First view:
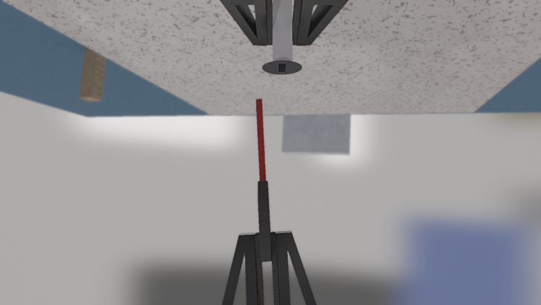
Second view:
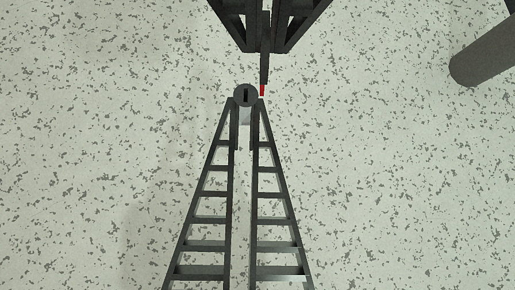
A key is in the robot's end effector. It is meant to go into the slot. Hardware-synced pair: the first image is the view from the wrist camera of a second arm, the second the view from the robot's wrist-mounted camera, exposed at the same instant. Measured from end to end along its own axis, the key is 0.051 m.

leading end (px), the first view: x=259, y=99
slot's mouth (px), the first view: x=282, y=67
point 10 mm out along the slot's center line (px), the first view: x=282, y=96
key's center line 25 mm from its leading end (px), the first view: x=262, y=176
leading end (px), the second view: x=261, y=91
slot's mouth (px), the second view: x=245, y=95
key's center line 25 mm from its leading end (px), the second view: x=263, y=66
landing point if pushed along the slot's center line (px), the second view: x=260, y=100
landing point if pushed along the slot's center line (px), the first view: x=259, y=65
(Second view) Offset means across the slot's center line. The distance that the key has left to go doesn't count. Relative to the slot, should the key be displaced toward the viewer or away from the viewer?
Away from the viewer
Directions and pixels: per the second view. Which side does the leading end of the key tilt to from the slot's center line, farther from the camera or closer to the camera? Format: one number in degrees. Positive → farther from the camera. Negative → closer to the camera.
0
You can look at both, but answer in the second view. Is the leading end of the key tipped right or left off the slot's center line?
right
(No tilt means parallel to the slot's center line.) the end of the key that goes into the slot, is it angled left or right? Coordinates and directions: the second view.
right
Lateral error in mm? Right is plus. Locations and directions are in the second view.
7.8 mm
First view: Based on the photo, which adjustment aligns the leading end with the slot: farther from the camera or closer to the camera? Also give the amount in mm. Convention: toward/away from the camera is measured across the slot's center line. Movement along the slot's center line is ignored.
2.4 mm farther
